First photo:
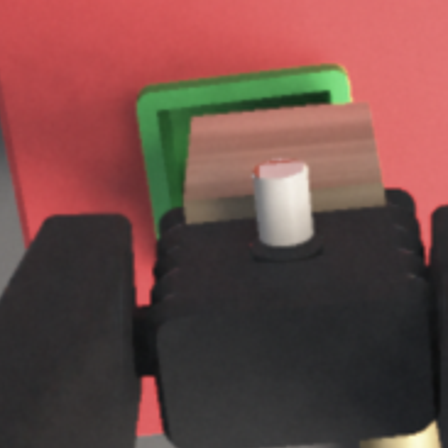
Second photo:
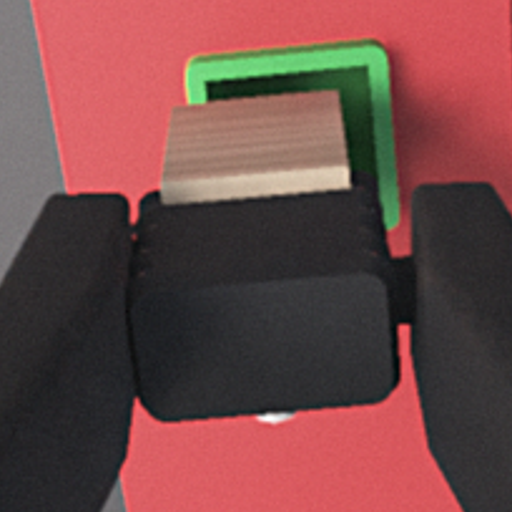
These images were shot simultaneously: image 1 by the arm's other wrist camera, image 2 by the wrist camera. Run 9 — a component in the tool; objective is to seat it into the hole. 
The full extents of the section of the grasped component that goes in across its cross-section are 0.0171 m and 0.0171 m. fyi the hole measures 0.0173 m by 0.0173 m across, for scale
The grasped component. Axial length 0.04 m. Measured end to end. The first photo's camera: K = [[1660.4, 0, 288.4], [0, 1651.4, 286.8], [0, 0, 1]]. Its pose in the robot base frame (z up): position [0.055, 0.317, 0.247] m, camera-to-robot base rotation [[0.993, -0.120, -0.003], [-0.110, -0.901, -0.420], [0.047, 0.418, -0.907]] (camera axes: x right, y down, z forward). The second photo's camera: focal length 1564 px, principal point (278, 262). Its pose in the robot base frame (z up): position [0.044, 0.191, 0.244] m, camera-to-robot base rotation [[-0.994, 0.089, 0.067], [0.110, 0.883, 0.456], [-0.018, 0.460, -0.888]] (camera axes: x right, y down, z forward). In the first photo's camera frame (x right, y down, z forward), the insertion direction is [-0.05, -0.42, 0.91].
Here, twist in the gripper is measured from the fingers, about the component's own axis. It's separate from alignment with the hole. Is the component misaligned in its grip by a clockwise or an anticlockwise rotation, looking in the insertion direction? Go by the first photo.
Anticlockwise

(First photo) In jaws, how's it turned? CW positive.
-4.1°

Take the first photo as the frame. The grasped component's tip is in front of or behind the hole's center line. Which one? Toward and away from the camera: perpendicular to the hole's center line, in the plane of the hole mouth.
in front

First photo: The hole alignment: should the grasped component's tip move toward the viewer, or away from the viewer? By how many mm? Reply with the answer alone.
0.6 mm away

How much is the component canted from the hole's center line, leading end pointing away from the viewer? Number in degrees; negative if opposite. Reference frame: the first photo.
-1.5

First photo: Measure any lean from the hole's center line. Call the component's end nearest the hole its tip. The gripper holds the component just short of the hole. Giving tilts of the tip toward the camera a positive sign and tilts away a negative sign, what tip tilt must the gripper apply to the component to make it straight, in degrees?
-1.5°

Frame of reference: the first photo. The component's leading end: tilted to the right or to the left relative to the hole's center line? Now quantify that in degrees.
1.9° right

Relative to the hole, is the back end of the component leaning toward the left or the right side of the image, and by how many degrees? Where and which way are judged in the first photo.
Toward the left side, 1.9 degrees

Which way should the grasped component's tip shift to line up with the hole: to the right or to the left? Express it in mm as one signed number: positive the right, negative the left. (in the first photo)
-3.5

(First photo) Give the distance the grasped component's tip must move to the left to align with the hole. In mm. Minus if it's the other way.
3.5
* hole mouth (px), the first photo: (253, 181)
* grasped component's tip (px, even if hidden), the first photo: (288, 180)
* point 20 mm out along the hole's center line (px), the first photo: (260, 260)
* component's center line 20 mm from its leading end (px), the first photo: (292, 267)
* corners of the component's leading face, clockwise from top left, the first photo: (206, 119), (356, 104), (367, 240), (223, 253)
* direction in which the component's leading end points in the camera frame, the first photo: [-0.02, -0.45, 0.90]
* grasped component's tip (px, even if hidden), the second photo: (262, 166)
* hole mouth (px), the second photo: (294, 149)
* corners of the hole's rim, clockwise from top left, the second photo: (203, 80), (368, 64), (382, 214), (224, 229)
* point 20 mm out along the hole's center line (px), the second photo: (292, 232)
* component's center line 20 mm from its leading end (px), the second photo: (262, 247)
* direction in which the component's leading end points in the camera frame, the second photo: [-0.01, -0.43, 0.90]
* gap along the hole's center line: 2.6 mm
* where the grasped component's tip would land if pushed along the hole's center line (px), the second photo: (262, 156)
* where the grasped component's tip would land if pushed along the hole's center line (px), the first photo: (287, 171)
